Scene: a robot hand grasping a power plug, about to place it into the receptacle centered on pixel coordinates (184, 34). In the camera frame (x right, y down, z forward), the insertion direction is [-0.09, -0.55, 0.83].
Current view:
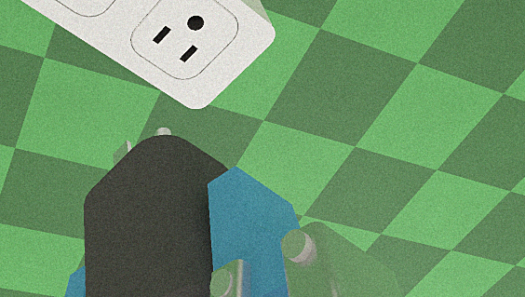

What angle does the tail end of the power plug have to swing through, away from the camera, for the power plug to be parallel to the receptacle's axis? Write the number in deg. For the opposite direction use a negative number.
+2

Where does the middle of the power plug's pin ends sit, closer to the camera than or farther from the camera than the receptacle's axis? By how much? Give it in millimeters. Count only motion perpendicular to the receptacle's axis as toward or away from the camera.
10.0 mm farther

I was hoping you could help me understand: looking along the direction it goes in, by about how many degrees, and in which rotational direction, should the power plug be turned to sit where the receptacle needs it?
3° counterclockwise

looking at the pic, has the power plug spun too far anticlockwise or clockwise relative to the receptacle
clockwise

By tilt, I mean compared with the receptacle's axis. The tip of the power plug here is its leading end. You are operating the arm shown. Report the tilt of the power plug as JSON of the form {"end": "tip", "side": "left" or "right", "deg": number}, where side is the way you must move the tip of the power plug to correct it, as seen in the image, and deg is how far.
{"end": "tip", "side": "right", "deg": 5}

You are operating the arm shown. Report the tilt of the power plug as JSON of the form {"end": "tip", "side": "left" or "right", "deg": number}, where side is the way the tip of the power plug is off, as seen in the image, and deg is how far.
{"end": "tip", "side": "left", "deg": 5}

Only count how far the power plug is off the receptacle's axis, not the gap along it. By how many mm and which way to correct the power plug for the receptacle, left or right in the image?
15.7 mm right

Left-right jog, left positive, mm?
-15.7 mm
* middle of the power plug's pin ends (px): (149, 146)
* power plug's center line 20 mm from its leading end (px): (158, 193)
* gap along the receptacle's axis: 45.4 mm
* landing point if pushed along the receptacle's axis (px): (144, 63)
